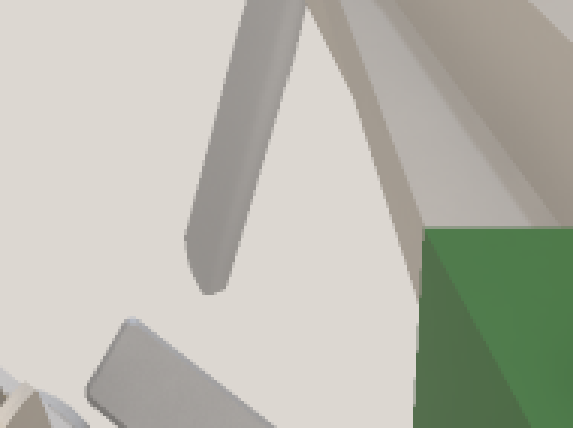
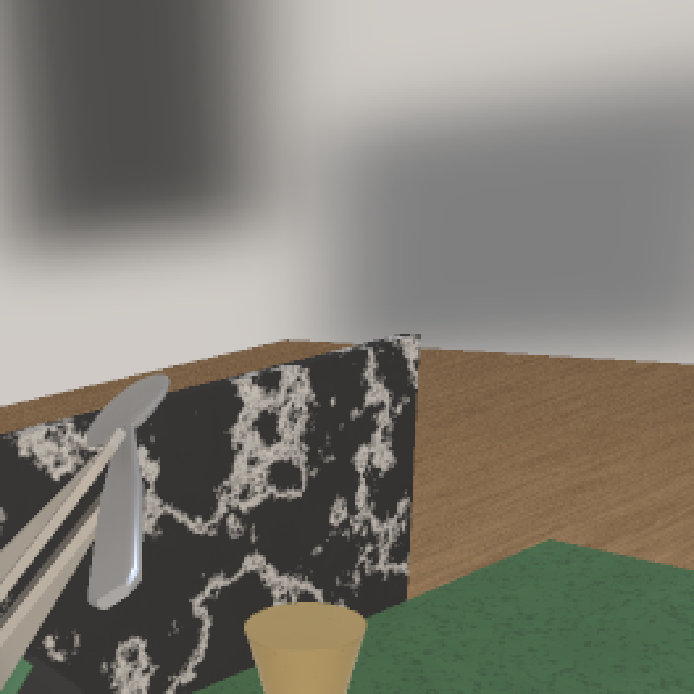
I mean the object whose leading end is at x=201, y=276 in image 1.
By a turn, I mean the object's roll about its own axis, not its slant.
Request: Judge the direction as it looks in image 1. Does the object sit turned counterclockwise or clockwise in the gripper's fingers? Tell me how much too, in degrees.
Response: Counterclockwise, 18°
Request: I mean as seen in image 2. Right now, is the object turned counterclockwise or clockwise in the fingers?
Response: Clockwise
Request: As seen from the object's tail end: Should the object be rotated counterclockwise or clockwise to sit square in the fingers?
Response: Clockwise
